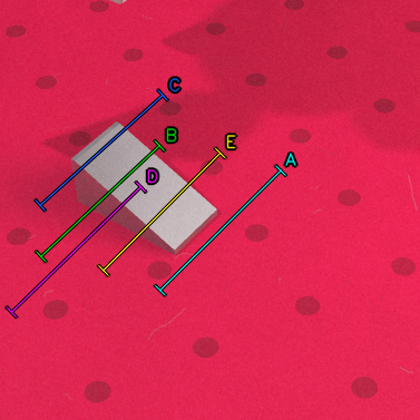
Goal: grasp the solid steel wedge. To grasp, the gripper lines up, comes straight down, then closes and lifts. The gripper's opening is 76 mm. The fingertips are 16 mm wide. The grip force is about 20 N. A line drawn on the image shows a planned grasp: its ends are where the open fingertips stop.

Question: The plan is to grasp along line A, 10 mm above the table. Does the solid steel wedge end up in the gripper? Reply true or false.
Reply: false
